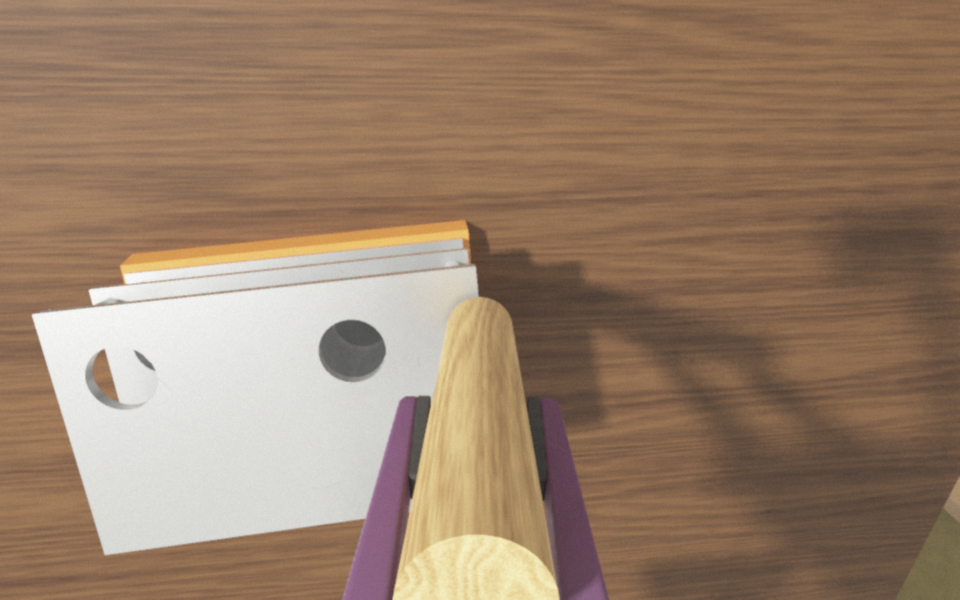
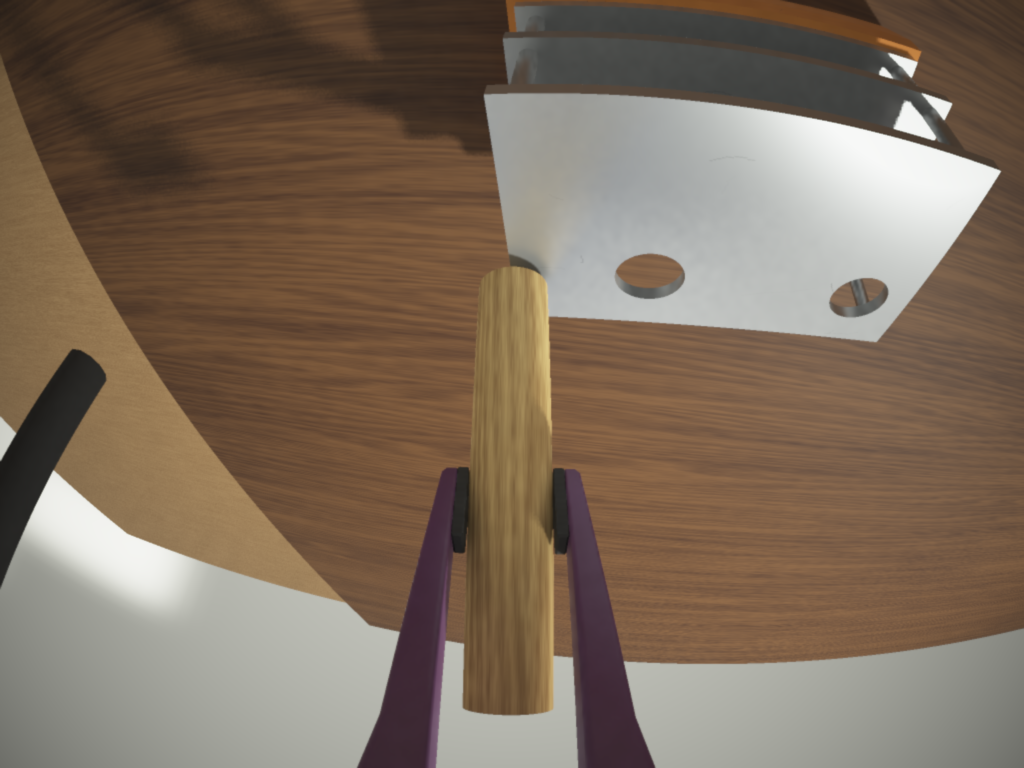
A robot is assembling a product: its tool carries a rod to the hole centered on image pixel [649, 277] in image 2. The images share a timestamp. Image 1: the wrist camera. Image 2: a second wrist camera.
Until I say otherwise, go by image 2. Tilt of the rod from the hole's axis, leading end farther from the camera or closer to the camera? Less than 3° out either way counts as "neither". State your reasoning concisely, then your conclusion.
If it were straight, the rod would be seen about 52° from end-on
It's seen about 52° from end-on
Its back end leans 52 - 52 = 0°
Answer: neither
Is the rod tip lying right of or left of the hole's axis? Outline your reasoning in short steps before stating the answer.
Leading end at (513, 288), hole at (649, 277)
Gap along the axis ≈ 3.4 mm
Pushed straight in, it lands at (514, 278)
Its miss has a component of 135.6 px left
Scale that way ≈ 3.72 px/mm
Offset = 135.6 / 3.72 = 36.5 mm
Answer: left
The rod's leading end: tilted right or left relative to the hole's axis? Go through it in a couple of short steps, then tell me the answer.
Leading end at (513, 288)
50 mm back along its center line: (511, 466)
If it were straight, that would be at (487, 465)
The difference has a component of 23.4 px right
At about 4.4 px/mm, that's 23.4 / 4.4 = 5.3 mm
Its back end leans asin(5.3 / 50) = 6° that way, so its leading end points left
Answer: left
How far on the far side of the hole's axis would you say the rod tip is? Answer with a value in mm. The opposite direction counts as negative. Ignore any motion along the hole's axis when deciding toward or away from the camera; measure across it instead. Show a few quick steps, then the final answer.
Image 2: leading end at (513, 288), hole at (649, 277)
Image 1: leading end at (479, 328), hole at (352, 351)
Let g be the gap along the axis, d the offset away from image 2's camera, and s the offset to the right in image 2
s ≈ -36.4 mm
In image 2 it looks 1.2 mm out along the axis: 0.77 g + 0.63 d + 0.11 s = 1.2
In image 1 it looks -15.9 mm out along the axis: 0.35 g - 0.86 d + 0.37 s = -15.9
Solving: g = 3.3 mm, d = 4.2 mm
Answer: 4.2
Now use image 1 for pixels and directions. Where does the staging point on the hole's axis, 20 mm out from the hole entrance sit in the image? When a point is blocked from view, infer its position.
(343, 378)
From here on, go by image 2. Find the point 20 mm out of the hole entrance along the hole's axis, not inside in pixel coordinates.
(652, 340)
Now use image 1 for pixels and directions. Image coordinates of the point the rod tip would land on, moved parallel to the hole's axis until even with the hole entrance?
(478, 325)
